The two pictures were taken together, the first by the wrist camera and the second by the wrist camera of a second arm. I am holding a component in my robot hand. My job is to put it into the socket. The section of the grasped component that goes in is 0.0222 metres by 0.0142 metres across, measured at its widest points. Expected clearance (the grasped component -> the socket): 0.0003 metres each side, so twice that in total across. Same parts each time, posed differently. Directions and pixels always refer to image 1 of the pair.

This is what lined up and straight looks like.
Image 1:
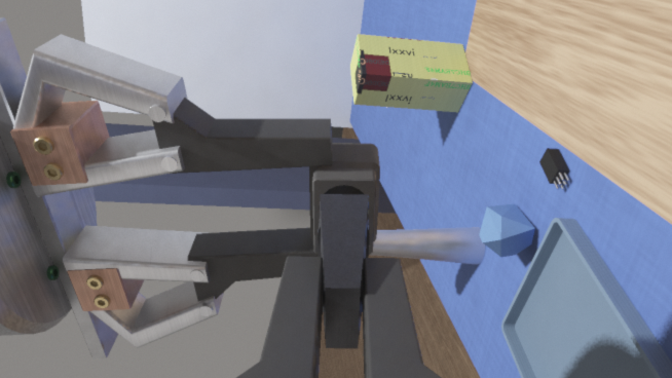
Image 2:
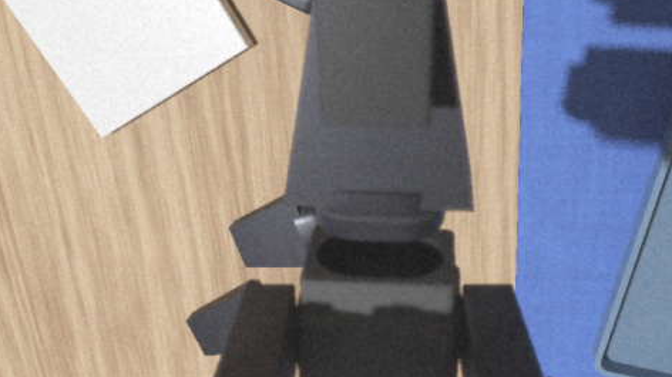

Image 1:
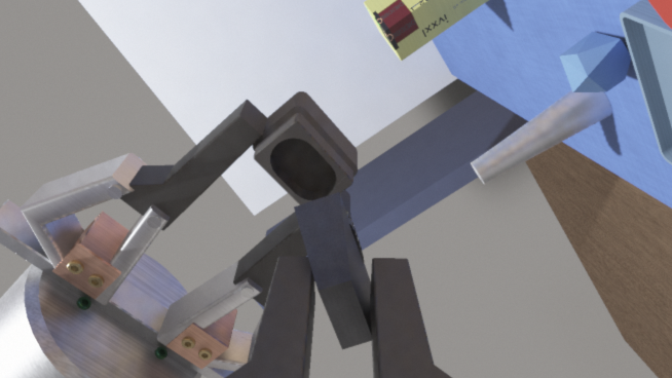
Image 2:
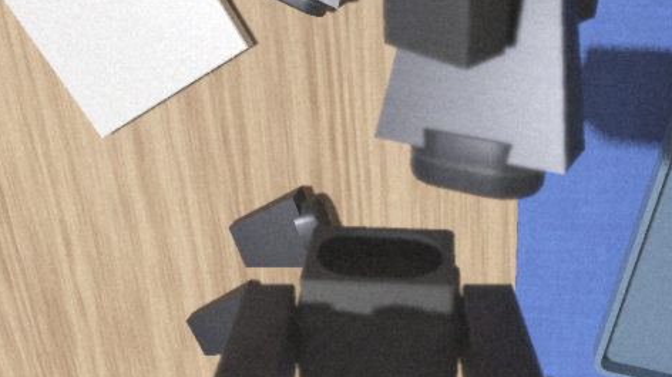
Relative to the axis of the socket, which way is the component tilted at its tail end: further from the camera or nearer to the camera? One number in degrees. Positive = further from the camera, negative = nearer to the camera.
-4

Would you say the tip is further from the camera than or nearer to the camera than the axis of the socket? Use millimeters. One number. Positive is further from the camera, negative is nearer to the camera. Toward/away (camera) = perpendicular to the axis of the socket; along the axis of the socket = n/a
11.9

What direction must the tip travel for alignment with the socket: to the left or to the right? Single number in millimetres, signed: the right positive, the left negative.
-10.3
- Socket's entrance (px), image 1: [303, 170]
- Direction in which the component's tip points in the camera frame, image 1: [-0.10, -0.49, 0.86]

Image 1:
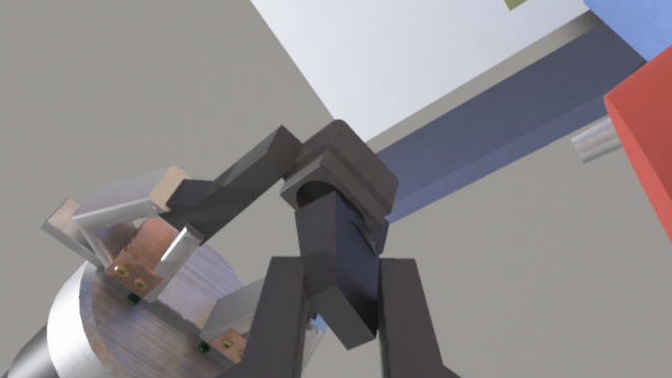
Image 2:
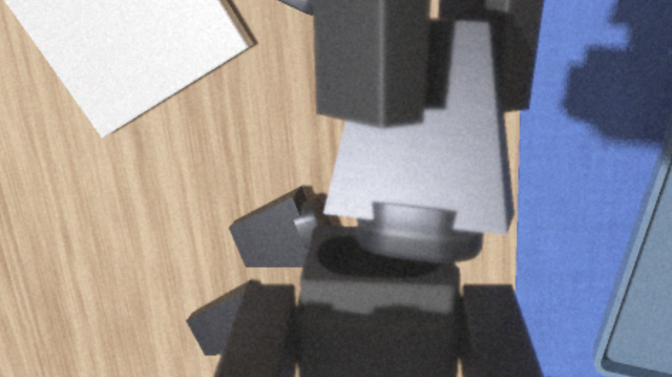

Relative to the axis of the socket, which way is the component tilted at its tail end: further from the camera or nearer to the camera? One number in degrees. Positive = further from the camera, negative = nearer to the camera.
-12

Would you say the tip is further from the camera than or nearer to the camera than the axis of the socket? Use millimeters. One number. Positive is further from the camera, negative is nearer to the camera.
3.9

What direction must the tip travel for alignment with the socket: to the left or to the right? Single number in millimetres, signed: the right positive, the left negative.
-5.6
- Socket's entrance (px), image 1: [330, 211]
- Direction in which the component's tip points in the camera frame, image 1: [0.01, -0.55, 0.84]
